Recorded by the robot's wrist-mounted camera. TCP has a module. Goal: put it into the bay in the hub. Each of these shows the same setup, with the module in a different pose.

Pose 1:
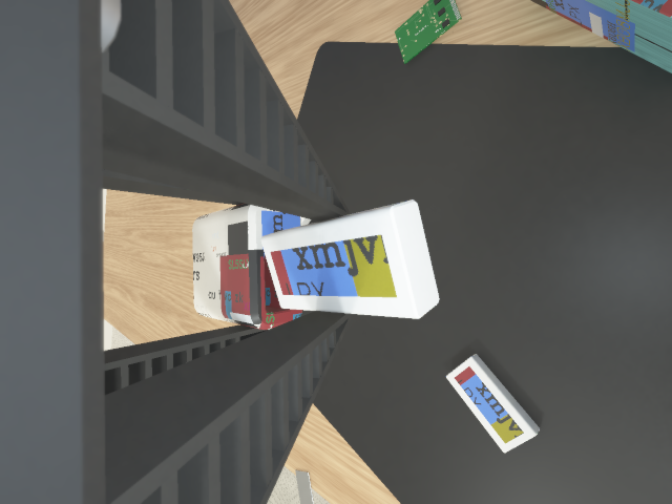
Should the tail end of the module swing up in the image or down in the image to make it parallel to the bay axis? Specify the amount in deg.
Down, 2°
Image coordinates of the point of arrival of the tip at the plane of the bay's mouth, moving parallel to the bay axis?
(273, 269)
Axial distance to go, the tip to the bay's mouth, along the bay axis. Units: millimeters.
7.0 mm

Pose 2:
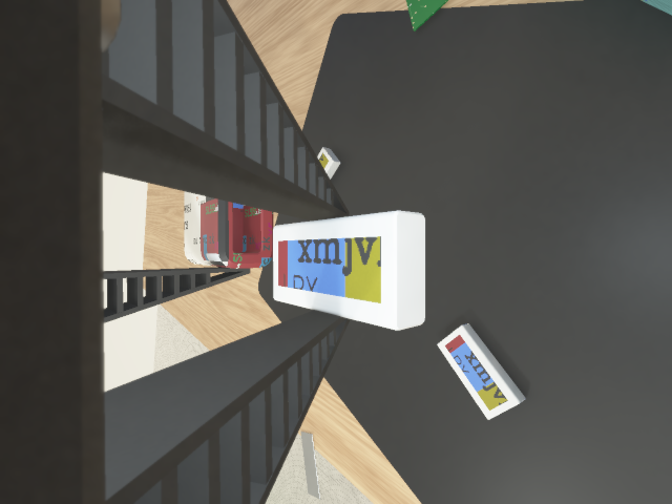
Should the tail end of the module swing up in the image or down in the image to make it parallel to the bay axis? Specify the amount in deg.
0°
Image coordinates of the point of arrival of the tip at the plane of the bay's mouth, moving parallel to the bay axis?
(257, 260)
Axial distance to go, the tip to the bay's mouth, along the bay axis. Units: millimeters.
28.4 mm

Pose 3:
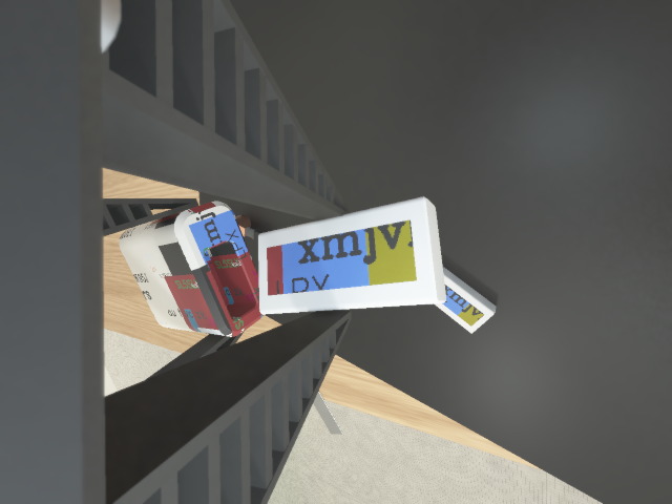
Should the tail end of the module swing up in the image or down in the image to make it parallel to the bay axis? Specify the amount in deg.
Down, 4°
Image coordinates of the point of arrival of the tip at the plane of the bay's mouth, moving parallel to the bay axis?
(239, 275)
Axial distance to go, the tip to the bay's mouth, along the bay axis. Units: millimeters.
20.9 mm
